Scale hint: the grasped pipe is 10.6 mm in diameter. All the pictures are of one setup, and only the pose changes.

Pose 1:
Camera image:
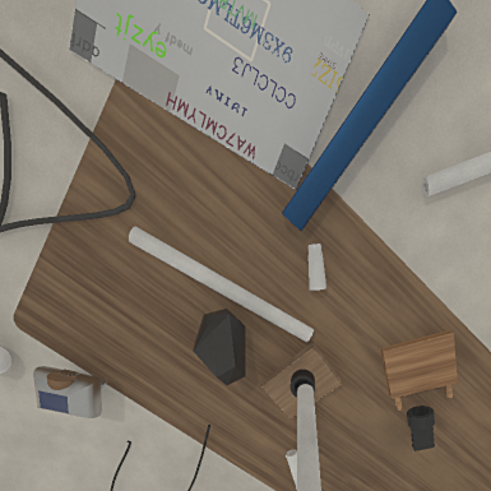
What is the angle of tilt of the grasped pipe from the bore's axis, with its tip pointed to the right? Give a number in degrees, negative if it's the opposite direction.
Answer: -2

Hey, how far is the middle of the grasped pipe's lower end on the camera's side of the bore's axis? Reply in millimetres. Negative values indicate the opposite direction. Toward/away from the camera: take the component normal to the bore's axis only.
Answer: 4

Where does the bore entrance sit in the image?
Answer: (302, 387)

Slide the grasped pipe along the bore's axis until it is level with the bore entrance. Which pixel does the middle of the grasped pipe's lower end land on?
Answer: (305, 382)

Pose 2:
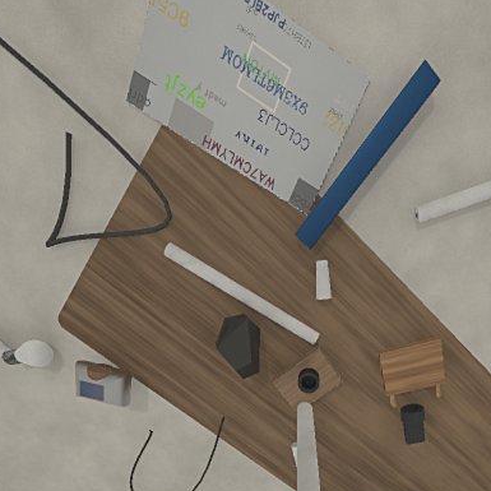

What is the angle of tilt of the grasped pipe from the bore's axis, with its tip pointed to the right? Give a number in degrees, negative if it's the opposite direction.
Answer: -2

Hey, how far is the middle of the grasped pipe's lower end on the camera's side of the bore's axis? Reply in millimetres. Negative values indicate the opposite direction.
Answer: -2

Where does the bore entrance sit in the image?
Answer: (308, 383)

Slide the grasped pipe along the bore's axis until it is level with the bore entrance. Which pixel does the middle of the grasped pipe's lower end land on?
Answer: (305, 385)

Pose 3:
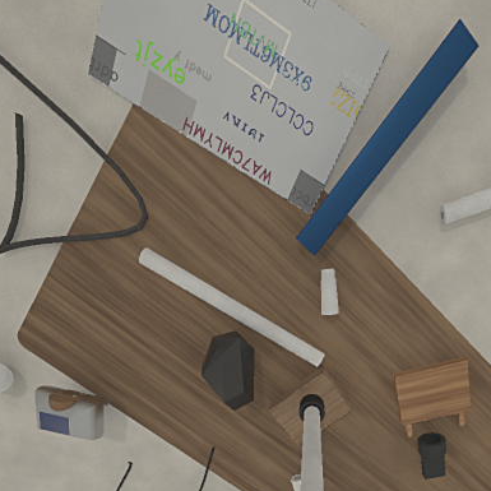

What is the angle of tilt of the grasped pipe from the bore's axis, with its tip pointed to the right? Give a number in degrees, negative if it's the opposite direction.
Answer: 0

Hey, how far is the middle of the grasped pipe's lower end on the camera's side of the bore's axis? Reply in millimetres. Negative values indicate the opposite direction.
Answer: 0

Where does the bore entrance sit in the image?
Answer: (311, 413)

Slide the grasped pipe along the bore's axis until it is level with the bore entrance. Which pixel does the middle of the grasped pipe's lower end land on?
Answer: (311, 413)

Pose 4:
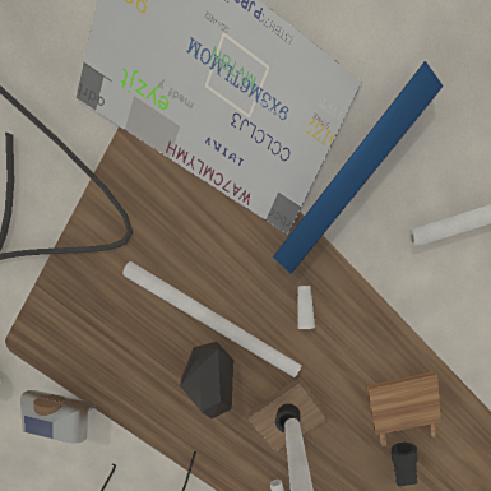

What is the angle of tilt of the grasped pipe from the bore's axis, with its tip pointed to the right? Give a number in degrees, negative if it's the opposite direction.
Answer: -6

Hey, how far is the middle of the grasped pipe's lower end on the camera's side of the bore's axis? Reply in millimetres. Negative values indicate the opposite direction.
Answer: 2

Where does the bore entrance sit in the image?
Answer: (287, 422)

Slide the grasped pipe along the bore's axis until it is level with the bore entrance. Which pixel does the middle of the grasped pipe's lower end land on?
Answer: (292, 420)

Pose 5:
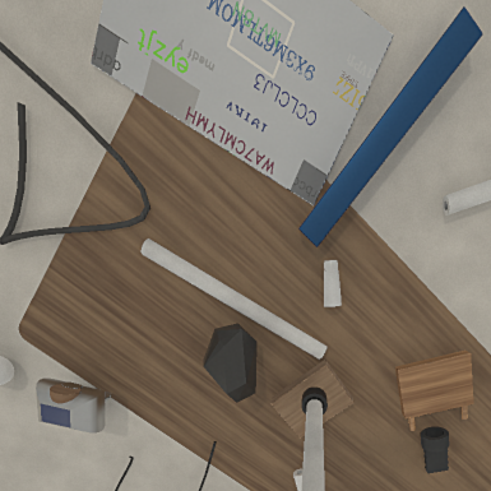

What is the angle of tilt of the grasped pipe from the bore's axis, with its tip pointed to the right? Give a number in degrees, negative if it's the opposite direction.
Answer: 1

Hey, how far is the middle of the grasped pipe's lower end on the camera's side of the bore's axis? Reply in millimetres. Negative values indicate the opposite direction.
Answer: 0

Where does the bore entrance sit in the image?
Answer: (314, 405)

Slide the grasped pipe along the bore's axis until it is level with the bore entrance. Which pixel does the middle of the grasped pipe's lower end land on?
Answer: (314, 405)

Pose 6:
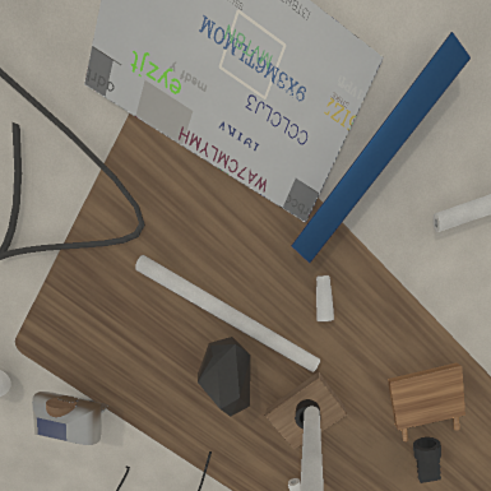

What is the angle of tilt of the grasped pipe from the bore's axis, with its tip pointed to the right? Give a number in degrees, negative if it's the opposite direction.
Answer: 0

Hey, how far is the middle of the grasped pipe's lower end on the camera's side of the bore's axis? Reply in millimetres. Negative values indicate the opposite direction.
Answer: 4

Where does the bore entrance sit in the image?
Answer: (307, 418)

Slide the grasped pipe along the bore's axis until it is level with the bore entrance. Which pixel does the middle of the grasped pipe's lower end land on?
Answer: (311, 413)

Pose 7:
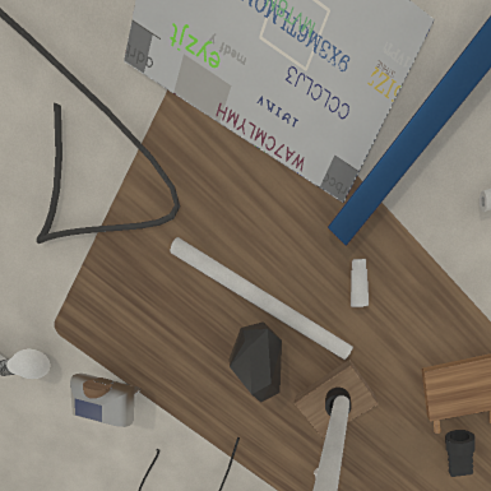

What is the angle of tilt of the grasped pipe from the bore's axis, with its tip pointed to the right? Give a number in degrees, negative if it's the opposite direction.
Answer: 6

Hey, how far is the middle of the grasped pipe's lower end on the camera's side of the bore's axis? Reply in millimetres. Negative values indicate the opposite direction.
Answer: 3

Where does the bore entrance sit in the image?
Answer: (338, 406)

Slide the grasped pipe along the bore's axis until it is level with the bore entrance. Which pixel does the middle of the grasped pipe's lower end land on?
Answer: (341, 402)

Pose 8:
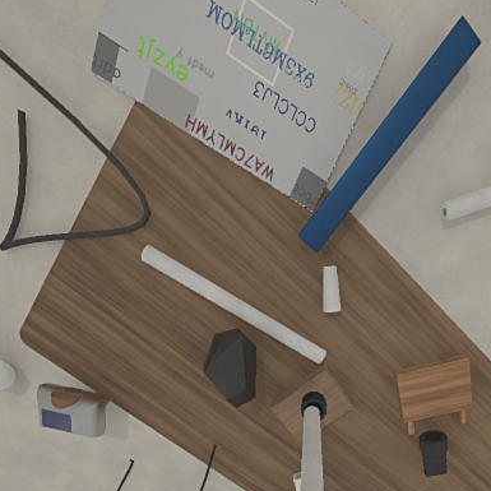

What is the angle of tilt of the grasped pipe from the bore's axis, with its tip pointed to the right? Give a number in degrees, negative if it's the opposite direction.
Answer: 0

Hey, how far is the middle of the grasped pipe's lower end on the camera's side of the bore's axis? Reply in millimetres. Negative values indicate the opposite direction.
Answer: -2

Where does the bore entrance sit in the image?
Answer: (313, 410)

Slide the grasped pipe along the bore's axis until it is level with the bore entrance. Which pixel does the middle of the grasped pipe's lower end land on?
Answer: (311, 412)
